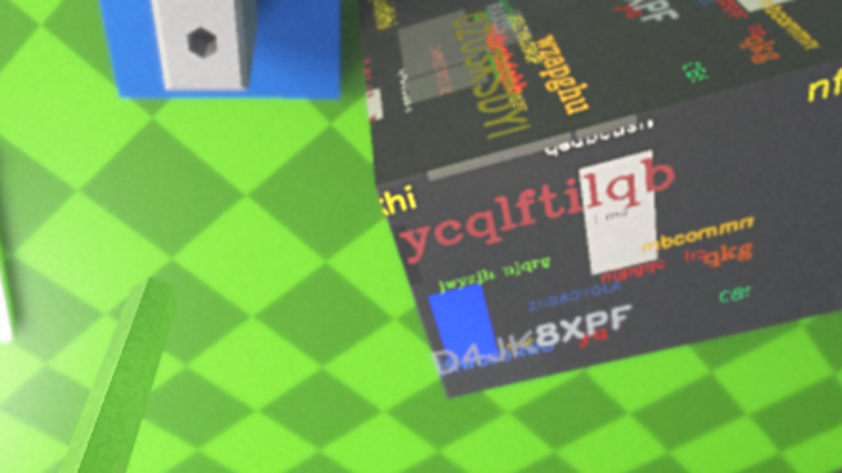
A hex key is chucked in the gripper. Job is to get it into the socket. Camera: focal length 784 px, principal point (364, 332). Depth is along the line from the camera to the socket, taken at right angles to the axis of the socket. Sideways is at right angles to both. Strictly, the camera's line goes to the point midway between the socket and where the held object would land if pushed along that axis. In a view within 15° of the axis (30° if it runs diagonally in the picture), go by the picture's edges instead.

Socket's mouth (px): (202, 43)
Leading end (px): (155, 294)
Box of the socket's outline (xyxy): [186, 27, 217, 58]
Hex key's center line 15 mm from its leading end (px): (127, 373)
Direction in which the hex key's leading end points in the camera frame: [0.00, -0.64, 0.77]
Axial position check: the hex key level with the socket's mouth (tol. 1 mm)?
No
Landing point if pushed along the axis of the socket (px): (212, 45)
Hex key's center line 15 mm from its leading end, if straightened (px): (135, 380)
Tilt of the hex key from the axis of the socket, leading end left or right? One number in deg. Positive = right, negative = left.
4
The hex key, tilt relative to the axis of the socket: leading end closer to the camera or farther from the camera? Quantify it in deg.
3° farther
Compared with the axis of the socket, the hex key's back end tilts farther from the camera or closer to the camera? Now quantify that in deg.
3° closer
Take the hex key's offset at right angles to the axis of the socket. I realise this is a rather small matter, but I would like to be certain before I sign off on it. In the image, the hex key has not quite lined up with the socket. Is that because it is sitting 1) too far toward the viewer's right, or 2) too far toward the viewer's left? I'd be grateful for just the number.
1
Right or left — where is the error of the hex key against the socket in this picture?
Right
